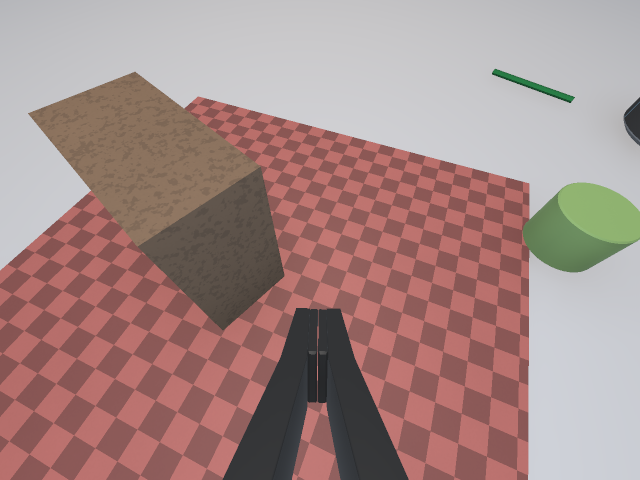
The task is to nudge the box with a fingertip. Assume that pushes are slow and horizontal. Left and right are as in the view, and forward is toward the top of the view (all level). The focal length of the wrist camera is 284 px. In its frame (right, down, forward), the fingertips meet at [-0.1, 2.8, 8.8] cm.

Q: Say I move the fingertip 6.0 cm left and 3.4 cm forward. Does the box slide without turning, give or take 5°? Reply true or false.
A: false

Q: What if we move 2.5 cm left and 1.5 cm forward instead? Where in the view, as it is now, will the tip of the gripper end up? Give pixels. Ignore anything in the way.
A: [245, 287]

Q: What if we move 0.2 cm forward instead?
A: [318, 324]

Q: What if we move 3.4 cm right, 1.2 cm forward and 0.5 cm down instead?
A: [415, 299]
